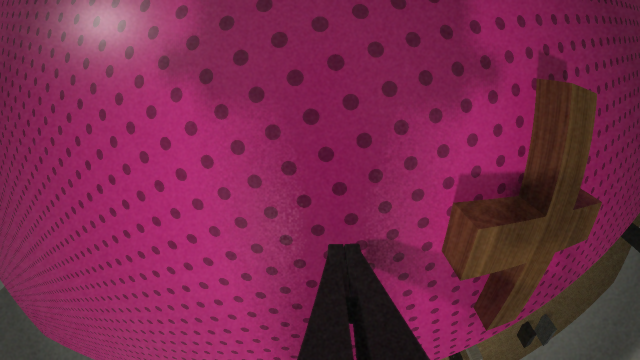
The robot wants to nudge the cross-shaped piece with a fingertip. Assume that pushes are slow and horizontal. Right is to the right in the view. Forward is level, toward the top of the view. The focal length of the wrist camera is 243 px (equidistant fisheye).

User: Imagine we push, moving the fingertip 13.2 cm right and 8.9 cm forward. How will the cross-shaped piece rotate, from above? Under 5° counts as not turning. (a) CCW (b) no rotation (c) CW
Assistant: c
